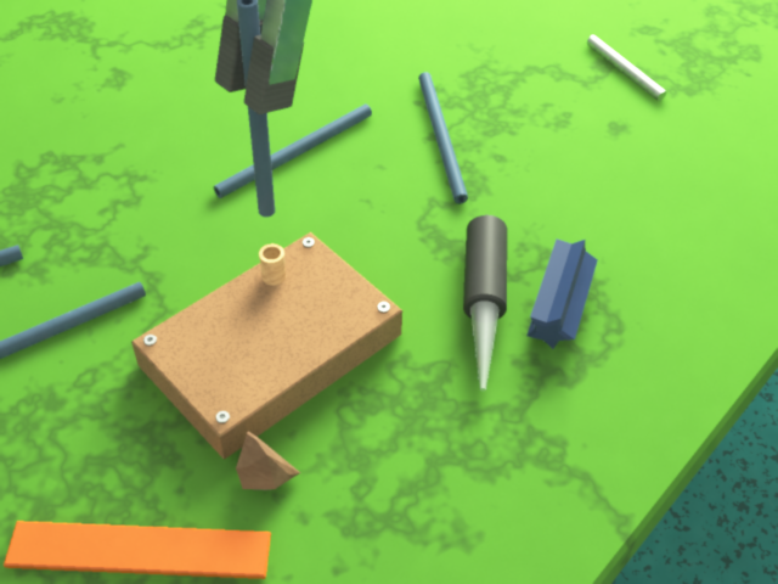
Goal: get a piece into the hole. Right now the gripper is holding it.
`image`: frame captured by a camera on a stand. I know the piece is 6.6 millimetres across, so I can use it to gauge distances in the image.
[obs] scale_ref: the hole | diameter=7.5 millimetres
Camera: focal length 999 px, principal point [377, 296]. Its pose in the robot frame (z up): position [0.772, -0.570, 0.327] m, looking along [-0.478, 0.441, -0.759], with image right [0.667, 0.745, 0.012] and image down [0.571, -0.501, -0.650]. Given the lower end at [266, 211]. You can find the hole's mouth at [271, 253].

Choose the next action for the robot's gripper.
It's lined up and straight, so guide it straight in.
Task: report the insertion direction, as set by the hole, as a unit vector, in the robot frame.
[0.00, 0.00, -1.00]
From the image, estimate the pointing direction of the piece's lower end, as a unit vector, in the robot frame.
[-0.01, 0.00, -1.00]
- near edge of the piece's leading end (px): [267, 217]
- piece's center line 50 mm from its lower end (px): [257, 109]
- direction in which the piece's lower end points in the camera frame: [-0.02, 0.65, 0.76]
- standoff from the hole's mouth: 24.0 mm
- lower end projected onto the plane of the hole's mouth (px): [271, 253]
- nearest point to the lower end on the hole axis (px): [267, 210]
